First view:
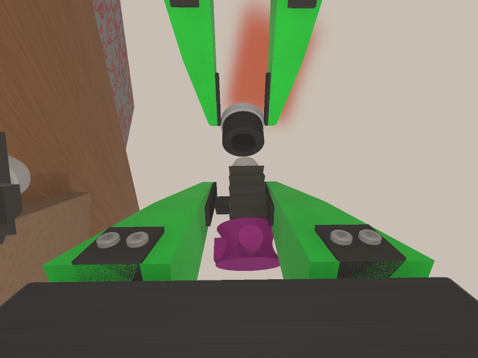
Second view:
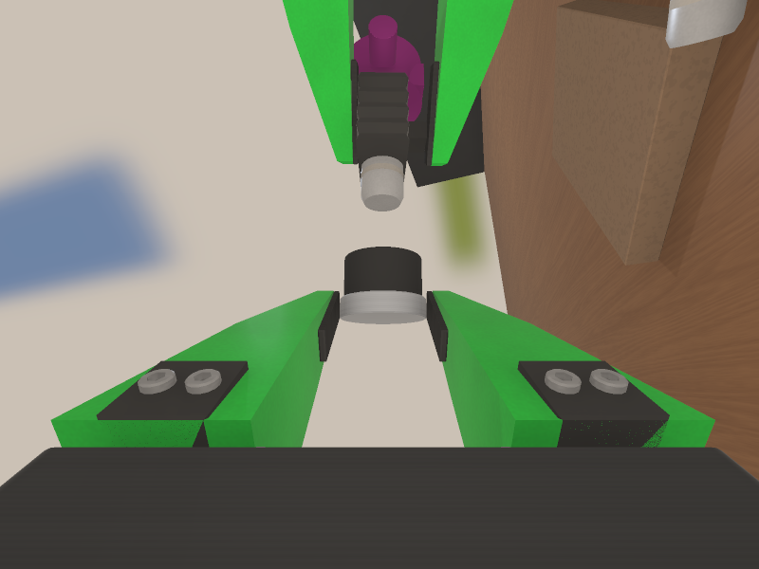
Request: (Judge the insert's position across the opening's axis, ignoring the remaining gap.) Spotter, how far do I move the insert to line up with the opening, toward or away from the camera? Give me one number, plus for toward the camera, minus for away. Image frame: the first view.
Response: -5.0 mm
